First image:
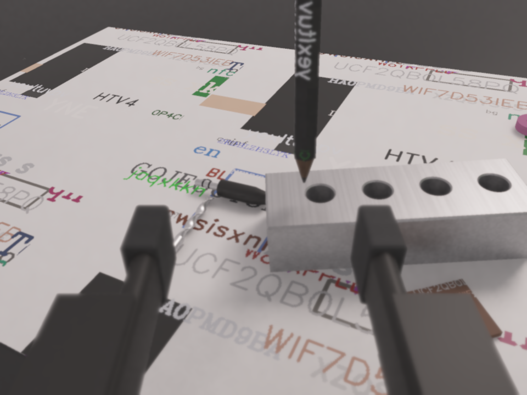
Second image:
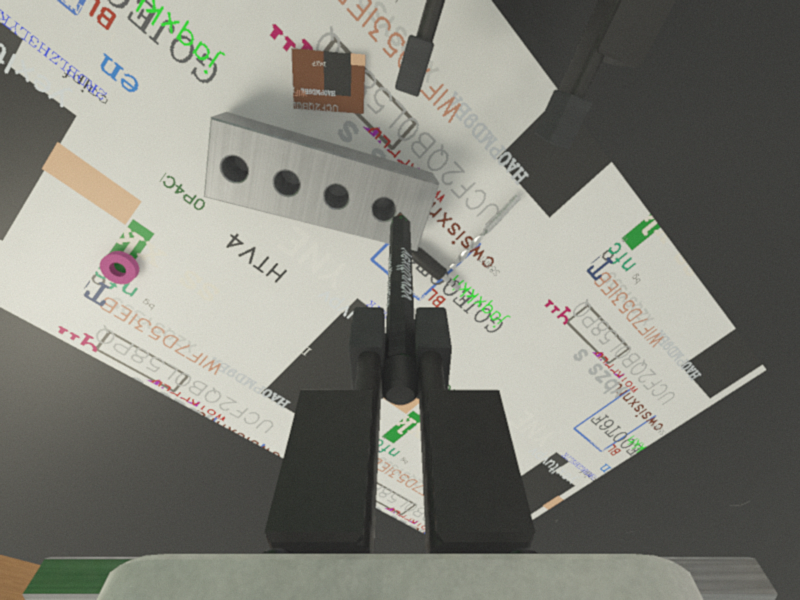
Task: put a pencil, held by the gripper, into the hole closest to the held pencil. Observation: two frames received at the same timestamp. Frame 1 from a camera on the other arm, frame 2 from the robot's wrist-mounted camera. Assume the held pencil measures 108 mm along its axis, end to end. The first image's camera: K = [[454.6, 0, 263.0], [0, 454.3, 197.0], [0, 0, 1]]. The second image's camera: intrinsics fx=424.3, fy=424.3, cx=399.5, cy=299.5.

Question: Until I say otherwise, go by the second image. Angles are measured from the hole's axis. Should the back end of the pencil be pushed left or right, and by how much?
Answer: Right, 6°

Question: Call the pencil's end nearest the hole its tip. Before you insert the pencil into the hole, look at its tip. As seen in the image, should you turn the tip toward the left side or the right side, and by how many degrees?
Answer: The left side, 6 degrees

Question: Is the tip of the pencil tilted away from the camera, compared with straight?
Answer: No

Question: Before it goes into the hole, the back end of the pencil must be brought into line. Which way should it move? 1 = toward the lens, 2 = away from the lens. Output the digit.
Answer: 1

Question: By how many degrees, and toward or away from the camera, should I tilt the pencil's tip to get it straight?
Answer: 6 degrees, away from the camera.

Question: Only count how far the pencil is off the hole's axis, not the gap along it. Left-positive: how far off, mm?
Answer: -6.9 mm

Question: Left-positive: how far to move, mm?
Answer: 6.9 mm
